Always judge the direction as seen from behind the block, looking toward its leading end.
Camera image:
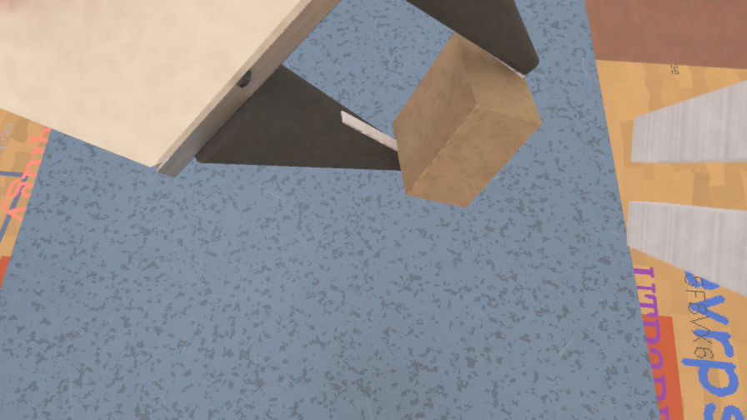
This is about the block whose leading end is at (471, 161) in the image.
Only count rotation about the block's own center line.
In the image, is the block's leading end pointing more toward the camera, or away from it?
Toward
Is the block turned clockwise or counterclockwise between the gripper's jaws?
Clockwise
